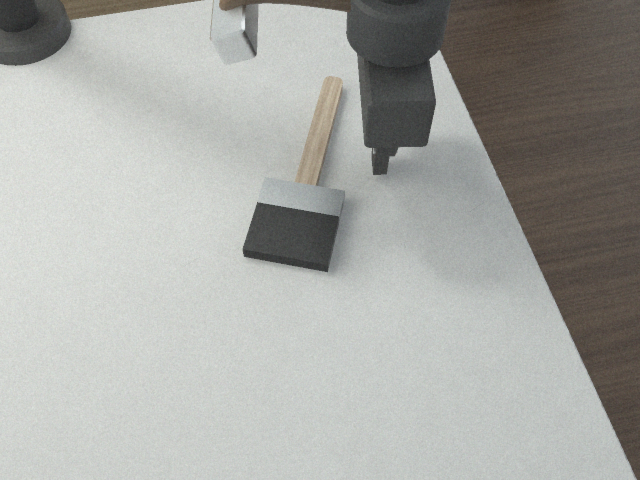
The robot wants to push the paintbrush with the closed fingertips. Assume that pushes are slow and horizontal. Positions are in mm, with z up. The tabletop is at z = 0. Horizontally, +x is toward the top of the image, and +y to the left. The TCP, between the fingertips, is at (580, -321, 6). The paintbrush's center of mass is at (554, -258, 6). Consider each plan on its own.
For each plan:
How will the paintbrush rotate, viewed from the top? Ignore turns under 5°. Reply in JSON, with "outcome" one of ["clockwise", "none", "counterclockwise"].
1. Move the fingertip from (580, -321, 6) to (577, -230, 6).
{"outcome": "counterclockwise"}
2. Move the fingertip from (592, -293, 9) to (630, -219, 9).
{"outcome": "counterclockwise"}
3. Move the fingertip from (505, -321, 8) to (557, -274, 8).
{"outcome": "counterclockwise"}
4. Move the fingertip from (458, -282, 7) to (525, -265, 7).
{"outcome": "none"}
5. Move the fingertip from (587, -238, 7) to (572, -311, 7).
{"outcome": "clockwise"}
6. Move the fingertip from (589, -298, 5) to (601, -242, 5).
{"outcome": "counterclockwise"}
